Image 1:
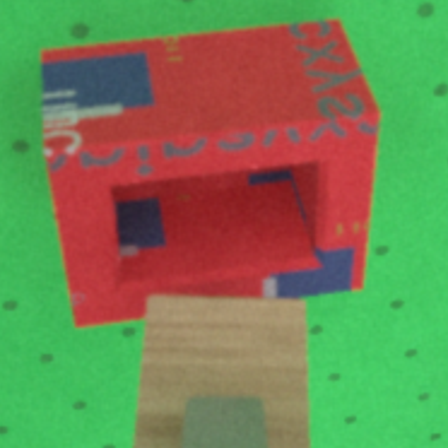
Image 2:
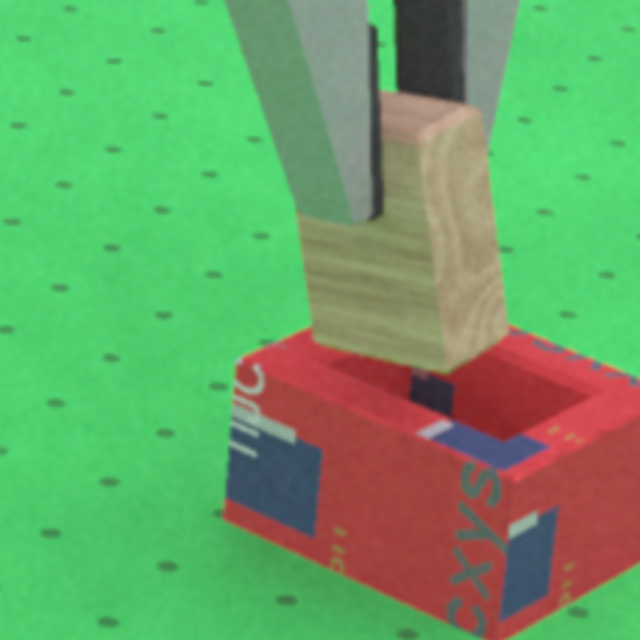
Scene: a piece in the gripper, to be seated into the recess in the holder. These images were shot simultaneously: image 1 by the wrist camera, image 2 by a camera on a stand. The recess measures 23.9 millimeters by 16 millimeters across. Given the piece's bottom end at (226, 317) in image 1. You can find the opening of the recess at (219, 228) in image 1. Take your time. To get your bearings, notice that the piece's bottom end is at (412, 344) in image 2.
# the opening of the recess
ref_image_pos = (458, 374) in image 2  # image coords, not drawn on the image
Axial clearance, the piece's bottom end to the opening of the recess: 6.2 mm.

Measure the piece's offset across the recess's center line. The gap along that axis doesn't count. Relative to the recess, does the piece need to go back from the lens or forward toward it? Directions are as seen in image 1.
Forward toward the lens, 8 mm.
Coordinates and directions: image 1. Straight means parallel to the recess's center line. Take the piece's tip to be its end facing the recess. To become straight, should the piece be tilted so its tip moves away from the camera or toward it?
It should be tilted so its tip moves away from the camera.
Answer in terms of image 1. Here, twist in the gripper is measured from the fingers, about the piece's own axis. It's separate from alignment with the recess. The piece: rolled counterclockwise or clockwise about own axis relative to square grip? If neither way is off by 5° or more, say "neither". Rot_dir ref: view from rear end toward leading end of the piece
neither
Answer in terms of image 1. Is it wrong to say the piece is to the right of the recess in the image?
Yes
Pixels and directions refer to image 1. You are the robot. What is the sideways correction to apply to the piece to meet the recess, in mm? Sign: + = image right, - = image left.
+1 mm
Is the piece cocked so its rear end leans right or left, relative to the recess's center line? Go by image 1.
Left
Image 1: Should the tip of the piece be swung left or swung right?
It should be swung left.
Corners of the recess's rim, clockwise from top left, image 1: (111, 191), (321, 165), (316, 262), (123, 288)
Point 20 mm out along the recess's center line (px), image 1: (248, 366)
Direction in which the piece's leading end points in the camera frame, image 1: [0.03, -0.71, 0.70]
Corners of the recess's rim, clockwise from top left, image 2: (323, 359), (417, 316), (593, 390), (502, 436)
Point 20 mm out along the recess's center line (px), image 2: (476, 202)
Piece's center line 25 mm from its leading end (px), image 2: (382, 119)
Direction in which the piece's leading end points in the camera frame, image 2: [0.10, 0.92, 0.38]
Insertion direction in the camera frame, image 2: [-0.11, 0.91, 0.40]
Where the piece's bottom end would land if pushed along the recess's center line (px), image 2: (406, 398)
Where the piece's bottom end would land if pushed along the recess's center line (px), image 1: (218, 278)
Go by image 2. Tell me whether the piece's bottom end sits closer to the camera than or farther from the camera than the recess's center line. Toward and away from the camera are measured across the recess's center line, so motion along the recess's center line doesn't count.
Closer
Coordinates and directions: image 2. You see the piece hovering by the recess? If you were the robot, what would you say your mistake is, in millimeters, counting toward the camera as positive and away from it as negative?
+7 mm
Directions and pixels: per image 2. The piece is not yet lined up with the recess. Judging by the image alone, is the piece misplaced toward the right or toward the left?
Toward the left
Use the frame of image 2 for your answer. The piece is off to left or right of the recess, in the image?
Left
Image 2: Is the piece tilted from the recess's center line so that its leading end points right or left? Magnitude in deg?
Right, 12°
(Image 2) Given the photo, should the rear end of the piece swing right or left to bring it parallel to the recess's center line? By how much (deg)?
Right, 12°
